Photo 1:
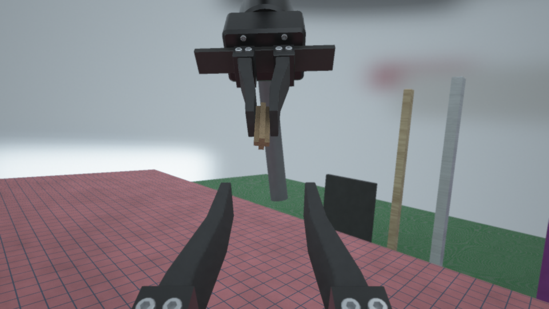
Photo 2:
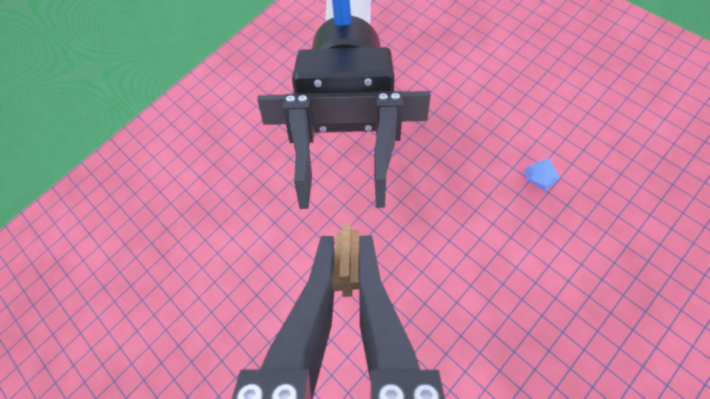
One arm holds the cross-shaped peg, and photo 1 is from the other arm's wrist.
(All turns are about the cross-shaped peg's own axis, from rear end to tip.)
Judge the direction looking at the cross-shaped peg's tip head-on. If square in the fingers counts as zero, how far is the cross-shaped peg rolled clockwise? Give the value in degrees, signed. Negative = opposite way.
7
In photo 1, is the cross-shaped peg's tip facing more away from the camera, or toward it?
toward
